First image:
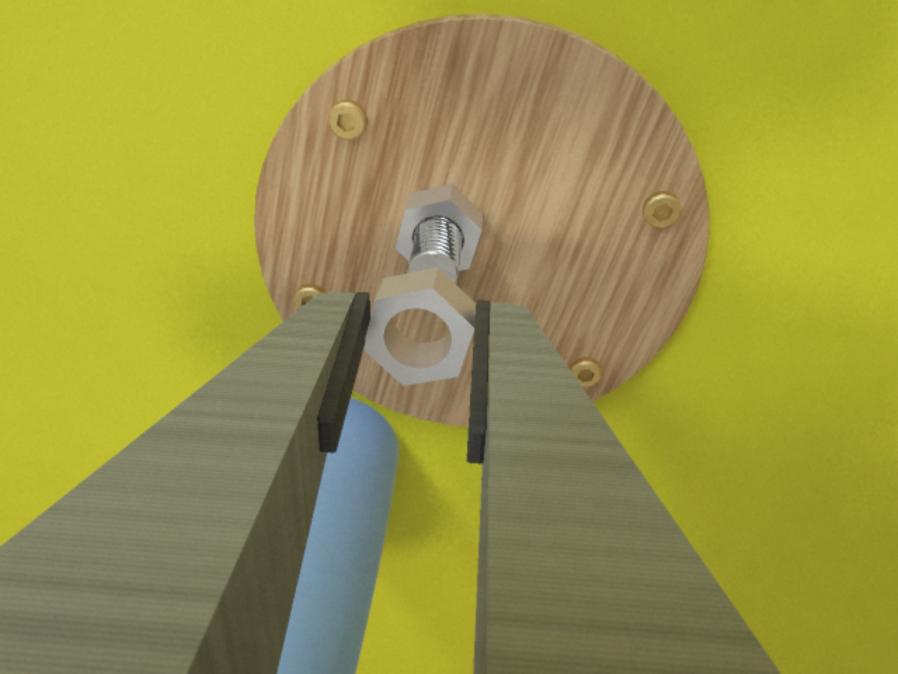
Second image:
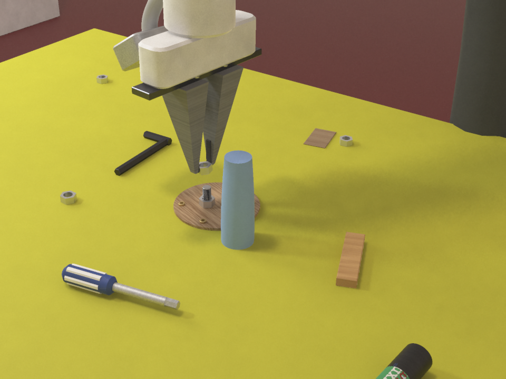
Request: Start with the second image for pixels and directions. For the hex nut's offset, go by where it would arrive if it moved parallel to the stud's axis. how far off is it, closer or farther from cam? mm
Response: farther, 1.6 mm

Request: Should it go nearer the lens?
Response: Yes

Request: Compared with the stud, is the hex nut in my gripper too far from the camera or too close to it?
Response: It's too far from the camera.

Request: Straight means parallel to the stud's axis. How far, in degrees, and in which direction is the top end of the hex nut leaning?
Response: 5° to the left

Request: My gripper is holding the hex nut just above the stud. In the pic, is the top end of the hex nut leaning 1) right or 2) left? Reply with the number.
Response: 2

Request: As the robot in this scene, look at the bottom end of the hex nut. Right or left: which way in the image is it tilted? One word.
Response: right

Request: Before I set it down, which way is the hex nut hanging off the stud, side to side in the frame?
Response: Left
